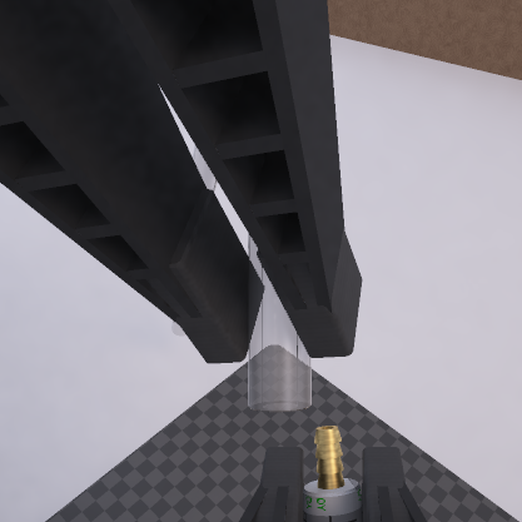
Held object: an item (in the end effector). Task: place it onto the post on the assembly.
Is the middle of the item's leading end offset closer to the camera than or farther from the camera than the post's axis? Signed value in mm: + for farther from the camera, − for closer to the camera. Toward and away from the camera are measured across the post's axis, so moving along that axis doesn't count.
-26
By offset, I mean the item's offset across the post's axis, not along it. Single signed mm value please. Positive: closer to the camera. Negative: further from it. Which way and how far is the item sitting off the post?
26
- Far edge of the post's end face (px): (326,425)
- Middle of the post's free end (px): (327,427)
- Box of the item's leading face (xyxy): [248, 400, 311, 412]
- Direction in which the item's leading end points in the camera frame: [0.01, 1.00, -0.08]
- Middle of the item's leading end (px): (280,406)
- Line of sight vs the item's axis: 79°
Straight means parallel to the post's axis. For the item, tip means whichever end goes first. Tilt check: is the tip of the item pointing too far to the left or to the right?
left
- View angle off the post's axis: 80°
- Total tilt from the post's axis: 4°
